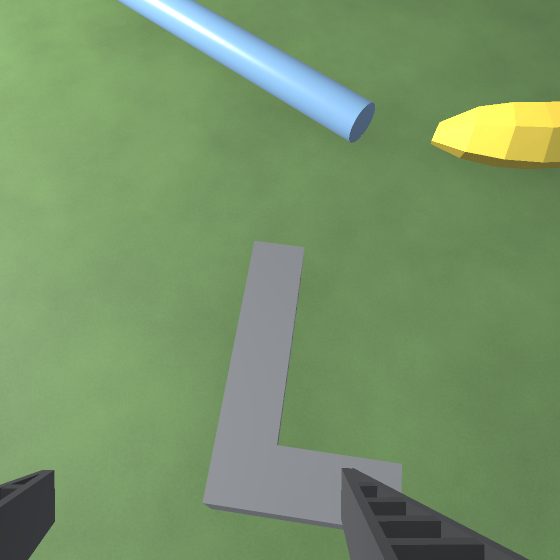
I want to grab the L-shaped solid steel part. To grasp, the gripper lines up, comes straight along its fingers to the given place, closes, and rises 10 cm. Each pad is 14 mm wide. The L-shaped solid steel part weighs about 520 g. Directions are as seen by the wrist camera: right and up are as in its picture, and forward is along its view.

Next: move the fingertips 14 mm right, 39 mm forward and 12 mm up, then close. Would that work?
Yes

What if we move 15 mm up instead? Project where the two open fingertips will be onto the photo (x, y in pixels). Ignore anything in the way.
(54, 437) and (341, 435)
